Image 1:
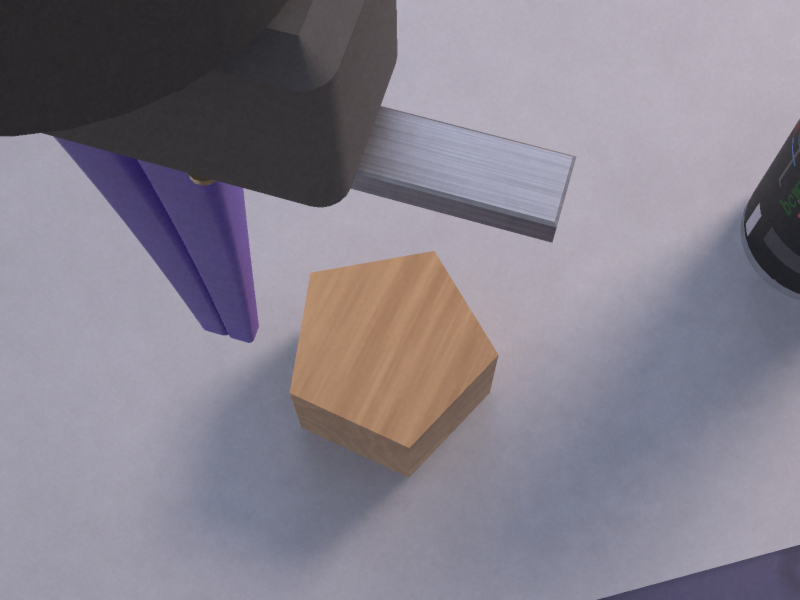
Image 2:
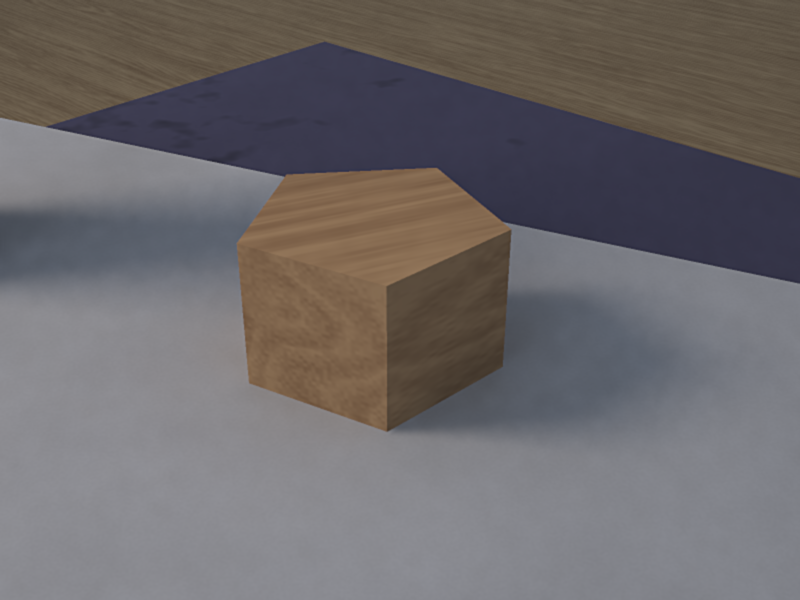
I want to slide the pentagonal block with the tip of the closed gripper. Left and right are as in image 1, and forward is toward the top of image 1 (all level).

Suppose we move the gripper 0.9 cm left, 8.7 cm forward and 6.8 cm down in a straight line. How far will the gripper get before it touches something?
All the way
